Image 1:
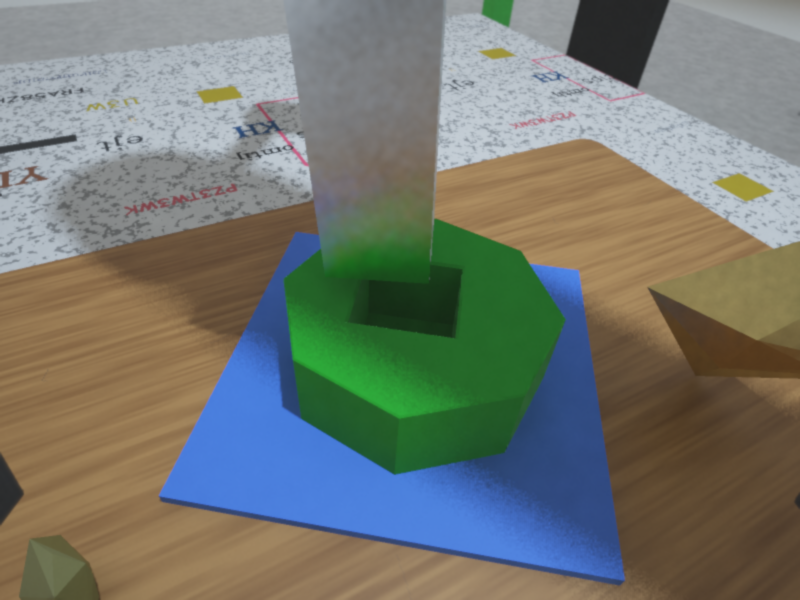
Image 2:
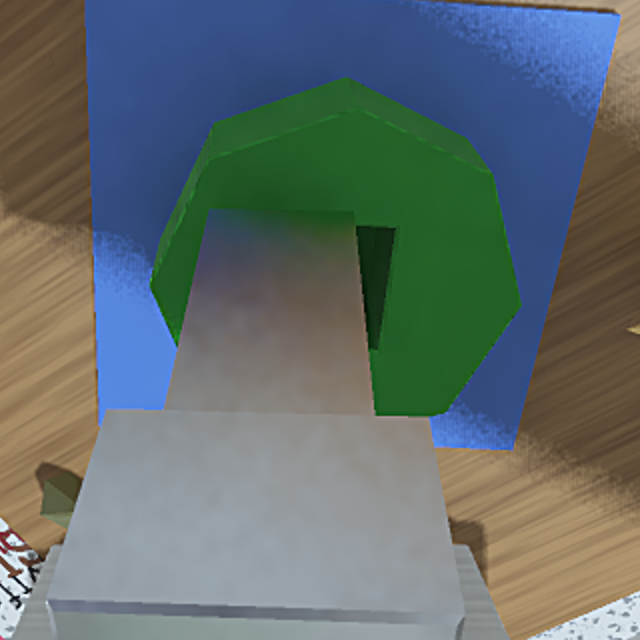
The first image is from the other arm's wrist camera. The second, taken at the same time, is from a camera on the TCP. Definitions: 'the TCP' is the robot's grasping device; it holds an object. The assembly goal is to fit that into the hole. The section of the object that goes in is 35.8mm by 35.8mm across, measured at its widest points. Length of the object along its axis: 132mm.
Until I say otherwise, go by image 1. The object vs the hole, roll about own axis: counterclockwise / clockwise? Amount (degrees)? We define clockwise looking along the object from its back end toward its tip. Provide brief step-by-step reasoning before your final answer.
Across its tip, its midline runs from [334, 243] to [431, 249]
Matched to the hole, that would run from [335, 241] to [431, 251]
So it's rolled about 4° counterclockwise
=> 4 deg counterclockwise
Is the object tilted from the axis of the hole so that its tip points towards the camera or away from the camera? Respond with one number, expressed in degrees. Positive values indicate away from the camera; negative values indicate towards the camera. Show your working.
Tip at [382, 246]
50 mm back along its center line: [378, 117]
If it were straight, that would be at [387, 113]
The difference has a component of 4.2 px towards the camera
At about 1.44 px/mm, that's 4.2 / 1.44 = 2.9 mm
Its back end leans asin(2.9 / 50) = 3° that way, so its tip points away from the camera
=> 3
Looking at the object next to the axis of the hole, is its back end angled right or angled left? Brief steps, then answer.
Tip at [382, 246]
50 mm back along its center line: [378, 117]
If it were straight, that would be at [387, 113]
The difference has a component of 8.6 px left
At about 3.36 px/mm, that's 8.6 / 3.36 = 2.6 mm
Its back end leans asin(2.6 / 50) = 3° that way, so its tip points right
=> Left
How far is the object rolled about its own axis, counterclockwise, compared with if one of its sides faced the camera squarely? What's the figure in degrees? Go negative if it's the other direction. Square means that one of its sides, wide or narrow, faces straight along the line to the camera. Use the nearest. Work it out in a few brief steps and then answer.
Across its tip, its midline runs from [334, 243] to [431, 249]
Square to the camera, that would run from [333, 247] to [431, 244]
So it's rolled about 8° clockwise
=> -8
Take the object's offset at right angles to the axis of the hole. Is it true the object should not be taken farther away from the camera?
Yes
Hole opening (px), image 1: [409, 292]
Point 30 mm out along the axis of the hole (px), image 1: [414, 224]
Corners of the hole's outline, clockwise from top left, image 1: [369, 254], [463, 267], [455, 336], [347, 320]
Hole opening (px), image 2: [319, 289]
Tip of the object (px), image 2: [280, 274]
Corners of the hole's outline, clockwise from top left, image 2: [256, 221], [396, 229], [378, 351], [248, 344]
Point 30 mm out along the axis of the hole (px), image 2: [327, 341]
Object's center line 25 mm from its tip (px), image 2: [277, 324]
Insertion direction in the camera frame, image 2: [0.00, -0.50, 0.87]
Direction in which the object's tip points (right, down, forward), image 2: [0.05, -0.55, 0.83]
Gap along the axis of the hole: 12.2 mm
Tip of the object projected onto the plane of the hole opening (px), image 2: [279, 255]
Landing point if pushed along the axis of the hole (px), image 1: [382, 271]
